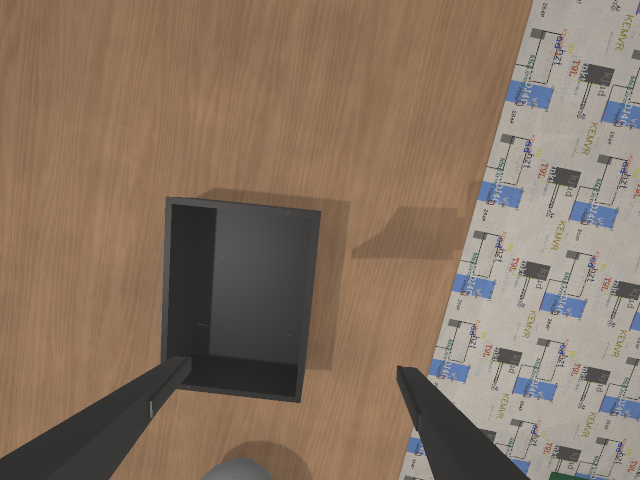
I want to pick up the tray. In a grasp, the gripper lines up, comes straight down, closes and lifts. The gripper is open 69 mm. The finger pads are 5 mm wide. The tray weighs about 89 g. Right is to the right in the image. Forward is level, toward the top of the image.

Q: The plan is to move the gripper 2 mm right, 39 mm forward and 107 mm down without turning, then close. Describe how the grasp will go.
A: It's held firmly, and lifts cleanly.
